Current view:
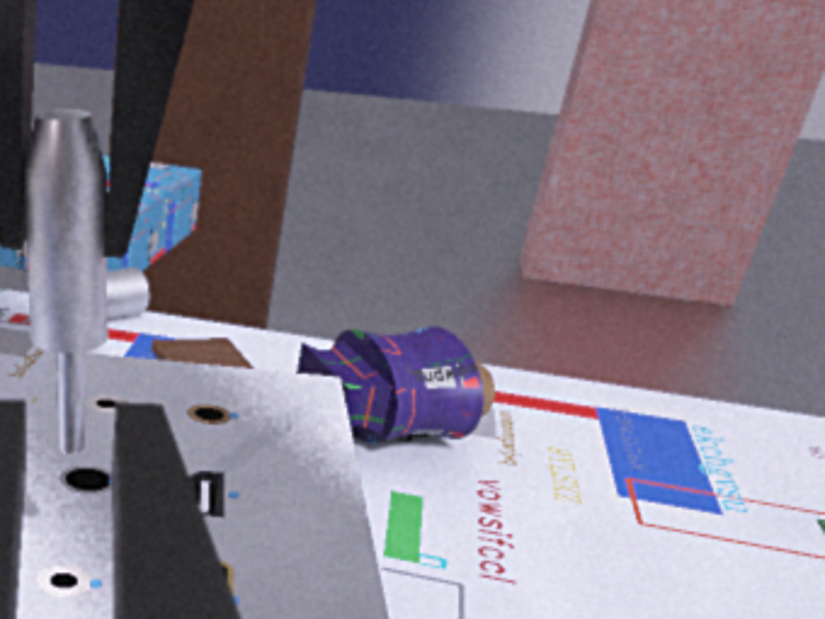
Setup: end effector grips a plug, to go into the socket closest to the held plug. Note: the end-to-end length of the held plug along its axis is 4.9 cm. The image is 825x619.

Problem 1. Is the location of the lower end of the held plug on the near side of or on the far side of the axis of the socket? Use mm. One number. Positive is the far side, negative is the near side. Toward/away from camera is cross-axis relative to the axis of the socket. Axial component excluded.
3

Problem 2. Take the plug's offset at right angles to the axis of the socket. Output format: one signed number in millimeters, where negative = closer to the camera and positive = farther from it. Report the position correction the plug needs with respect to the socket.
-3

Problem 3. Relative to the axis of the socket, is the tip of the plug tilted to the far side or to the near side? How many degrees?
0°

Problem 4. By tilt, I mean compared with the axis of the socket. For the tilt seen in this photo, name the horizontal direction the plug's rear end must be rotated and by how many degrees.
Right, 4°
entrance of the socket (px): (63, 580)
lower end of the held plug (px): (72, 449)
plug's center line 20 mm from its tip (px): (68, 325)
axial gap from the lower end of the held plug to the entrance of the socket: 22 mm
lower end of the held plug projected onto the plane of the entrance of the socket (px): (65, 569)
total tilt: 4°
